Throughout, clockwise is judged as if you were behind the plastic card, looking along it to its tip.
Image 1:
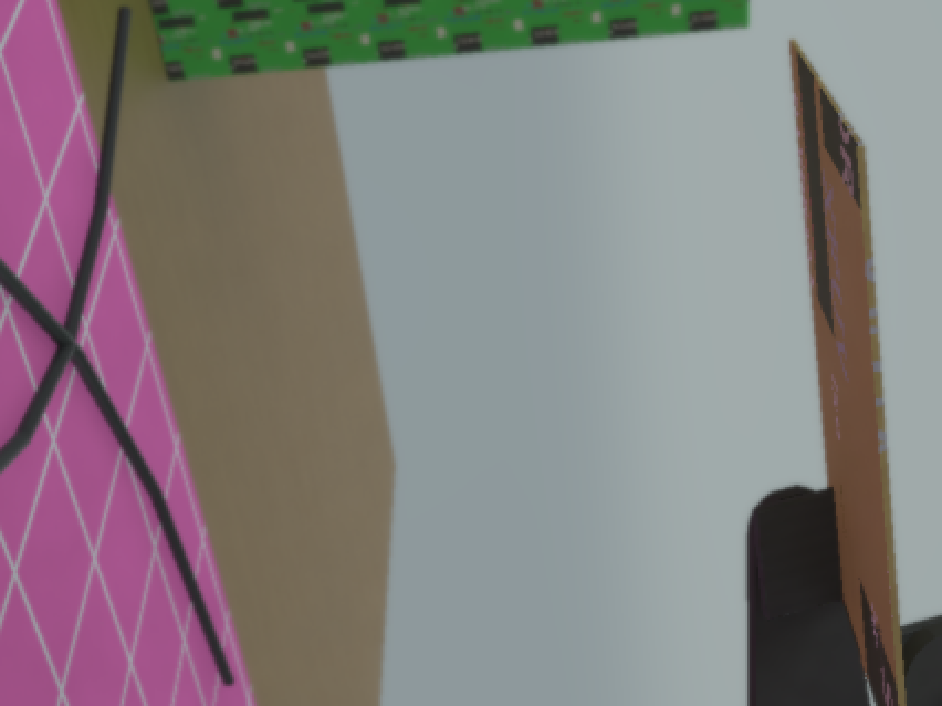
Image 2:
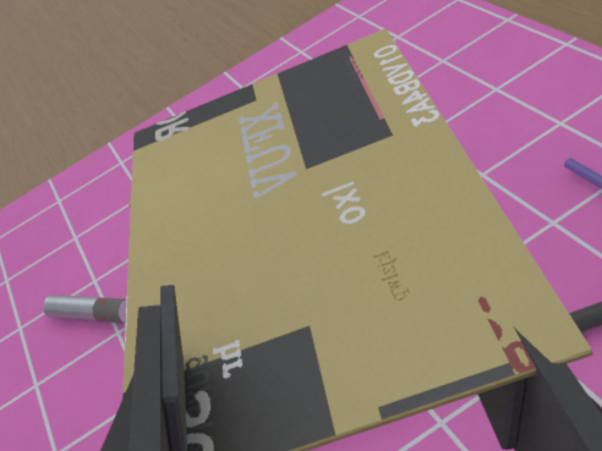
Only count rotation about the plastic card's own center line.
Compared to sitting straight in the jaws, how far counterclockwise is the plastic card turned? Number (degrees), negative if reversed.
19.2
